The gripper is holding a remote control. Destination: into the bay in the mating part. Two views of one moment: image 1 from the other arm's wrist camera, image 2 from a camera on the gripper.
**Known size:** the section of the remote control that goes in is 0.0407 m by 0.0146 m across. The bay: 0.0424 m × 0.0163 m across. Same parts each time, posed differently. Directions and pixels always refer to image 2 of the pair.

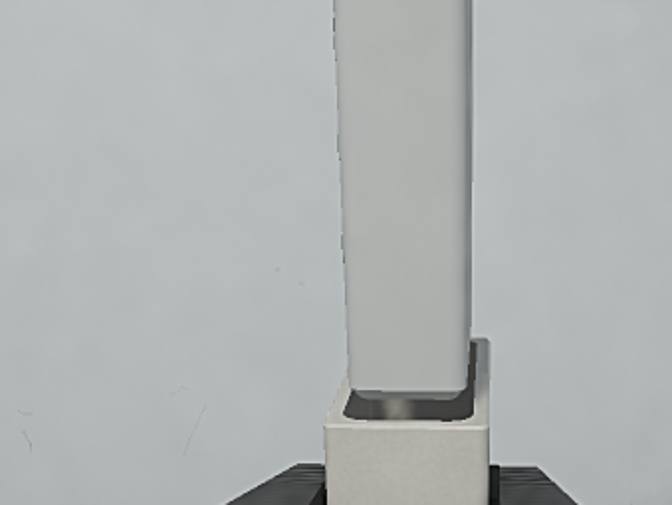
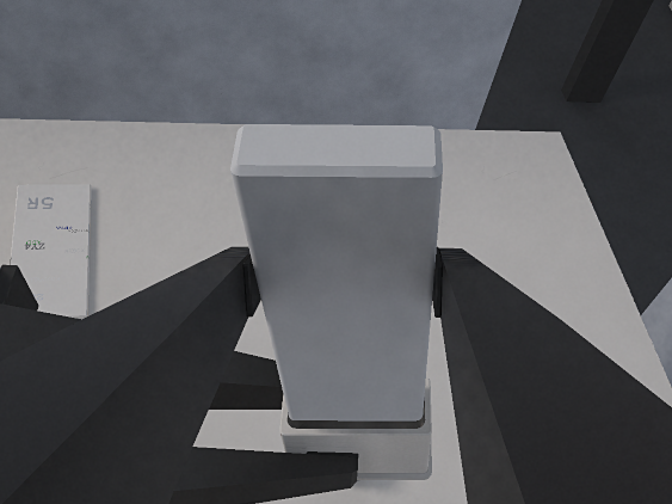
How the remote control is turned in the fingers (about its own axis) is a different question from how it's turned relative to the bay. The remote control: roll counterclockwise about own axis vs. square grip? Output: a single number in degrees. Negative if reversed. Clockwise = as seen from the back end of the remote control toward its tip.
0
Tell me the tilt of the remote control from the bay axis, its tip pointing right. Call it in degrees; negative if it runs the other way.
0
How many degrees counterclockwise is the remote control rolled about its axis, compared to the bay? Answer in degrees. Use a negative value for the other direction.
0
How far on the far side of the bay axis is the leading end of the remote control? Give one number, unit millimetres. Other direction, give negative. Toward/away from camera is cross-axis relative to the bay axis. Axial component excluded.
0.0
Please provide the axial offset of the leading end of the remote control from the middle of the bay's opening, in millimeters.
2.1

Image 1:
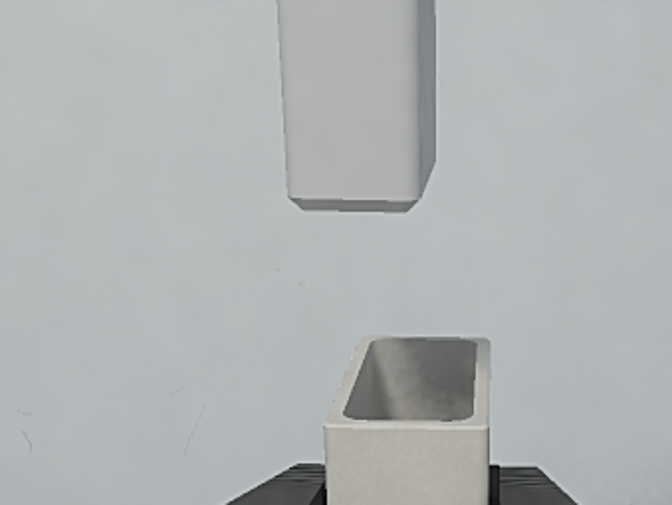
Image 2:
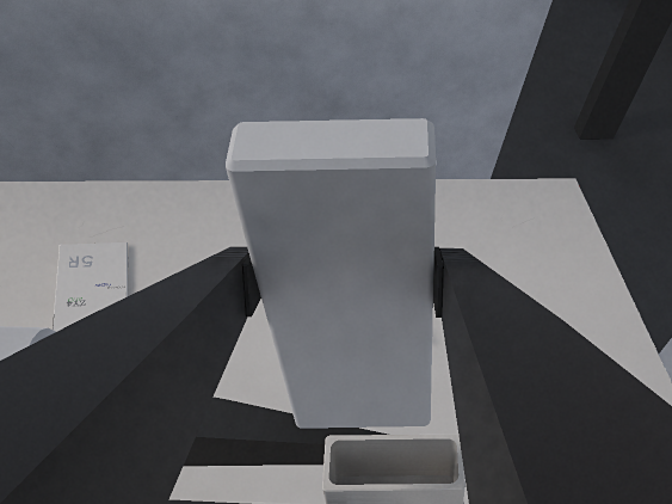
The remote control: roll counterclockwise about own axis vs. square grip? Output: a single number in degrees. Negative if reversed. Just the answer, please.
0
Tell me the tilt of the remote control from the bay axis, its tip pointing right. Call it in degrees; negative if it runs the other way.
0
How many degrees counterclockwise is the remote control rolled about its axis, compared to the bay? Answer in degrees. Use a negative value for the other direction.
0
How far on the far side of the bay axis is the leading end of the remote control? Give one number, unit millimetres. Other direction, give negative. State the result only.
5.5
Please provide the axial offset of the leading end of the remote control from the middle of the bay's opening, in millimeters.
25.7

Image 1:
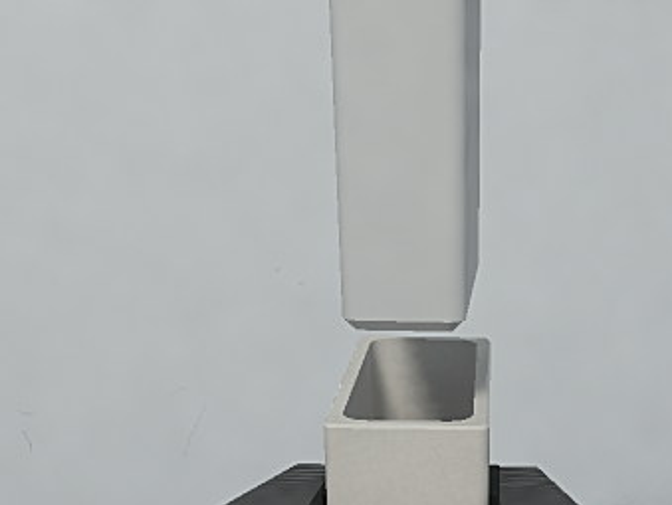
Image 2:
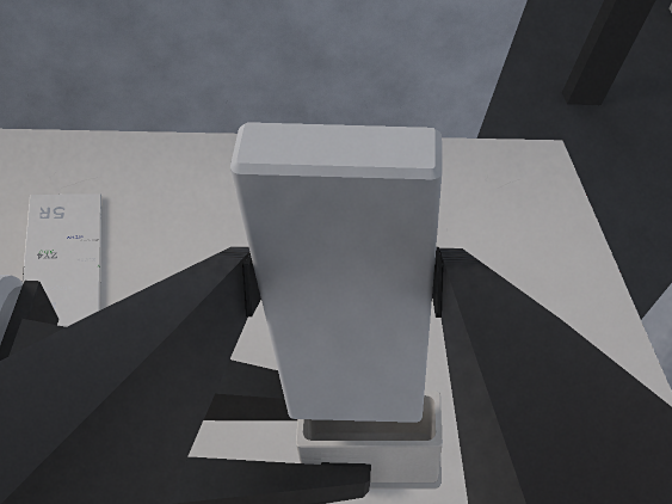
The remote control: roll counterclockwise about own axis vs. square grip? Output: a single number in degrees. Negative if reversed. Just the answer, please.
-2
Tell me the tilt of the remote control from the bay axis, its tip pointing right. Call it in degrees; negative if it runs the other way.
0
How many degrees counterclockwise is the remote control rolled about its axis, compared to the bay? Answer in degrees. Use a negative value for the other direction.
-2
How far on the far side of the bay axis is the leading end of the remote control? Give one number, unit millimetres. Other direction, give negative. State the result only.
-0.3
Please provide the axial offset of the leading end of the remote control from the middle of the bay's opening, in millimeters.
11.5
